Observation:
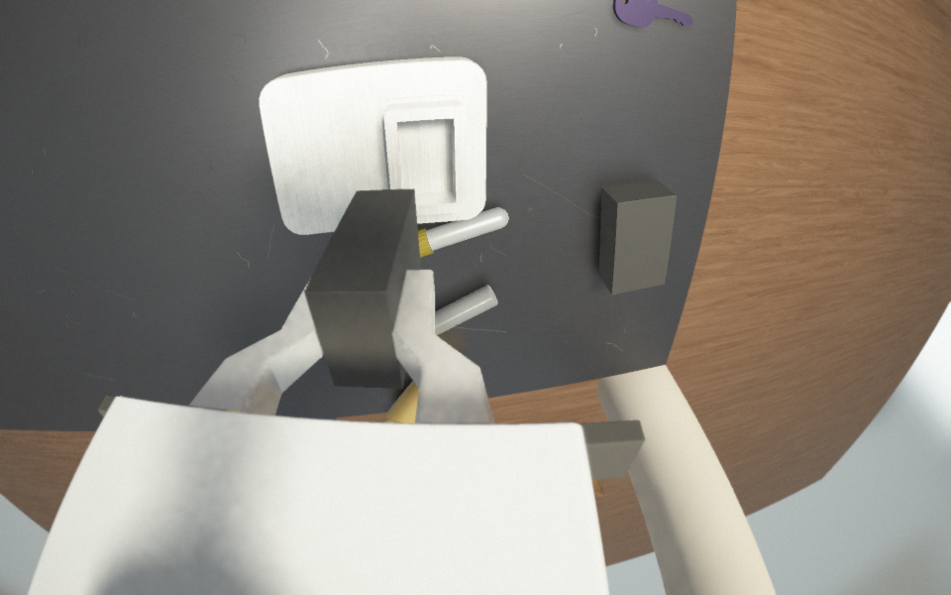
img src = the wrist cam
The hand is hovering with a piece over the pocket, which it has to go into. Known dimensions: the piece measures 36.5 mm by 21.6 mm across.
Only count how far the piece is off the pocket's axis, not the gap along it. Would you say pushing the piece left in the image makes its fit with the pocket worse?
Yes
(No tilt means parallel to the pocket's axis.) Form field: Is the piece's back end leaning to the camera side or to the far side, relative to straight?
The back end leans 2.0° to the far side.
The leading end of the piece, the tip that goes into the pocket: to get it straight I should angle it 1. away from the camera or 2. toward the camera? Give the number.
1
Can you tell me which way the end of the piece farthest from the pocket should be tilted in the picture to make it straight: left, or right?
Right
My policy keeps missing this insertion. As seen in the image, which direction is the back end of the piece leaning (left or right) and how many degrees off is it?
Left, 8.3 degrees
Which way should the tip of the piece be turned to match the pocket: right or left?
Left
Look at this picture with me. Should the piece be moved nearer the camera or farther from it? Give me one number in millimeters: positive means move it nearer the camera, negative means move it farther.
+18.6 mm
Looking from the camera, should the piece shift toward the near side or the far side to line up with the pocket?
Near side
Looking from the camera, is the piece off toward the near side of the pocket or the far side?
Far side
